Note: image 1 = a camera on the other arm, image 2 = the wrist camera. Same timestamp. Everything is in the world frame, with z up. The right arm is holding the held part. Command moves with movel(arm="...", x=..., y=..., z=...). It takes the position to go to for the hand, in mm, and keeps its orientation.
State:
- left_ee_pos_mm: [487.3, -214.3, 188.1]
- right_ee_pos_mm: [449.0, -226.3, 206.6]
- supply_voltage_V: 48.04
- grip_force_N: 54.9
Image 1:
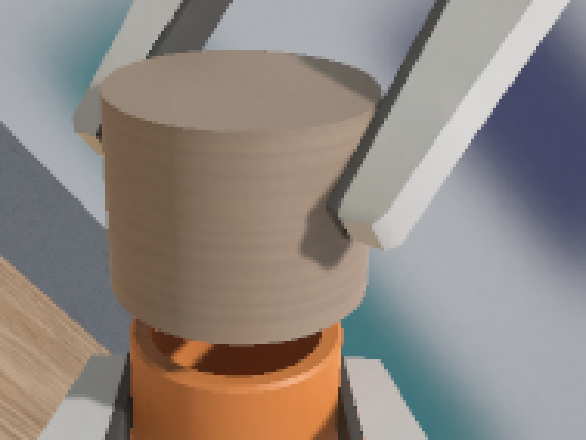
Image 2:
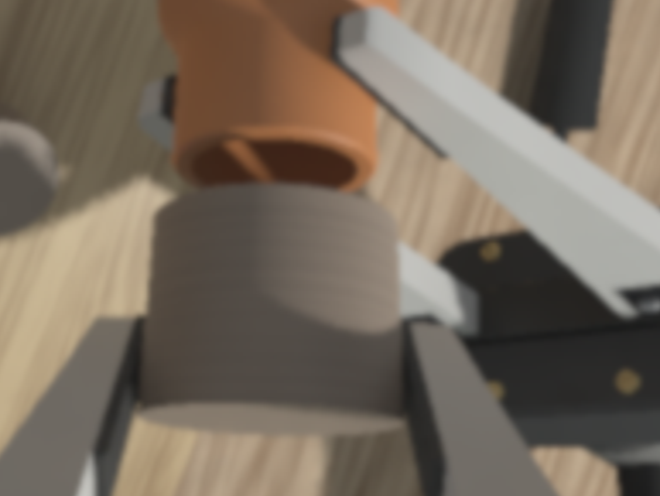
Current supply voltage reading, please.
48.04 V

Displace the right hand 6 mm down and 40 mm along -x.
movel(arm="right", x=409.0, y=-226.3, z=200.6)
